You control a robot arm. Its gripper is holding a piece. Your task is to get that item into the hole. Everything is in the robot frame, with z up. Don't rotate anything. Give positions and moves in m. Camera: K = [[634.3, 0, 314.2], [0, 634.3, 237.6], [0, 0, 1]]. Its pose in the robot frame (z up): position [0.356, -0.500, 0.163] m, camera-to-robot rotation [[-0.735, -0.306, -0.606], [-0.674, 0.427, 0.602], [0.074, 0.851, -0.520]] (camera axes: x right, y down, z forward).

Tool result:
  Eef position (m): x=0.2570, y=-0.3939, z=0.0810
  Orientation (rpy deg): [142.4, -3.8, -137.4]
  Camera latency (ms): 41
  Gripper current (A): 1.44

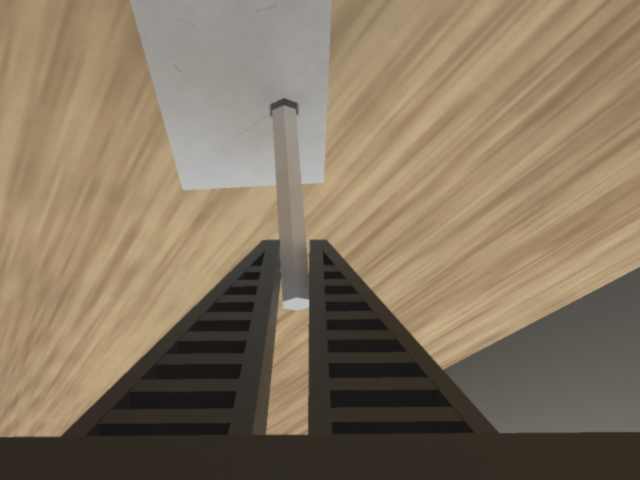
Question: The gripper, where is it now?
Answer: x=0.2570, y=-0.3939, z=0.0810

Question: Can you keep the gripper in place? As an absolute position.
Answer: x=0.2570, y=-0.3939, z=0.0810

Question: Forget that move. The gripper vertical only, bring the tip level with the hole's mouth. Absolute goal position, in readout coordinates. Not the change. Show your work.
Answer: Now at x=0.2570, y=-0.3939, z=0.0810
Move by x=0.0000, y=0.0000, z=-0.0003
x: 0.2570 + 0.0000 = 0.2570
y: -0.3939 + 0.0000 = -0.3939
z: 0.0810 - 0.0003 = 0.0807
=> x=0.2570, y=-0.3939, z=0.0807
